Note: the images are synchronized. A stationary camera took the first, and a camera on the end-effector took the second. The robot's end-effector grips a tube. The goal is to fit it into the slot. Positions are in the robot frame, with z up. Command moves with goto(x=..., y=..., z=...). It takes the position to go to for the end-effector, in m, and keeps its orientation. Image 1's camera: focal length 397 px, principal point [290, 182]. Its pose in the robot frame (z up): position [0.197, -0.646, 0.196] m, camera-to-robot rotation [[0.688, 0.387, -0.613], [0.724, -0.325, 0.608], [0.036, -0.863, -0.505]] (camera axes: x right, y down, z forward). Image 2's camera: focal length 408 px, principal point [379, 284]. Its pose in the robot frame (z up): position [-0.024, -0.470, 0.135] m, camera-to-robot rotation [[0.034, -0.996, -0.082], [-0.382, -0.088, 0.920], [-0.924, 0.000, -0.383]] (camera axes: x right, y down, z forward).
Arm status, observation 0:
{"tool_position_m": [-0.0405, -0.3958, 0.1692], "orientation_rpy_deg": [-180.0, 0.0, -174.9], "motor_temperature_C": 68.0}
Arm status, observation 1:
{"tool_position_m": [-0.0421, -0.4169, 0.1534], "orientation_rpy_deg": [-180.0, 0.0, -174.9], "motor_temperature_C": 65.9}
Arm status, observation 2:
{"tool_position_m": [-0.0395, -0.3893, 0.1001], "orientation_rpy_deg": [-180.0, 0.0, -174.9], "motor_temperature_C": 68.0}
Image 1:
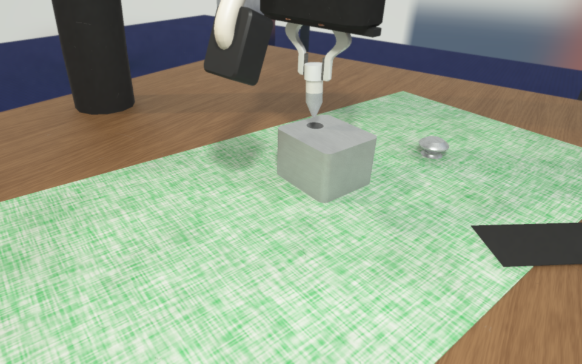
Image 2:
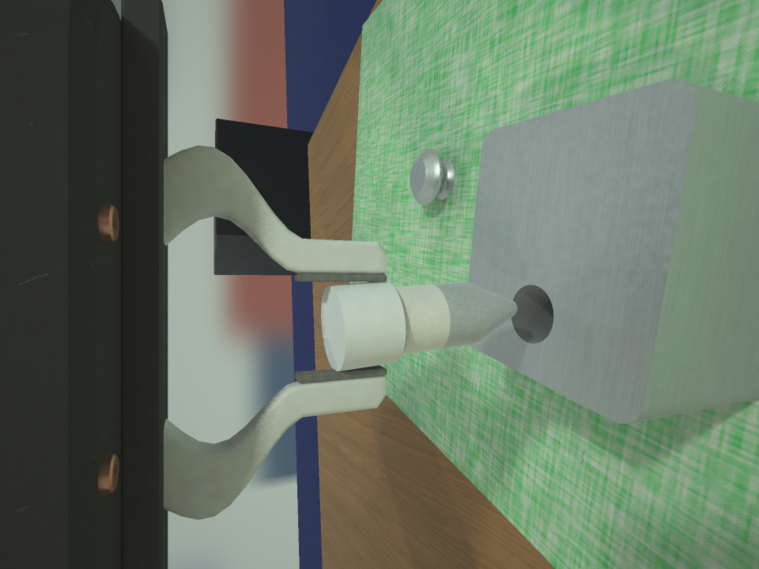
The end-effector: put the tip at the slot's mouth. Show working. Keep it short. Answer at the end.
Now at [-0.0395, -0.3893, 0.1001]
Move by [-0.0027, 0.0055, -0.0113]
x: -0.0395 - 0.0027 = -0.0422
y: -0.3893 + 0.0055 = -0.3838
z: 0.1001 - 0.0113 = 0.0888
So: goto(x=-0.0422, y=-0.3838, z=0.0888)

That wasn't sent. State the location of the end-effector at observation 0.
[-0.0405, -0.3958, 0.1692]

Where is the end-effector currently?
[-0.0395, -0.3893, 0.1001]

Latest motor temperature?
68.0 C
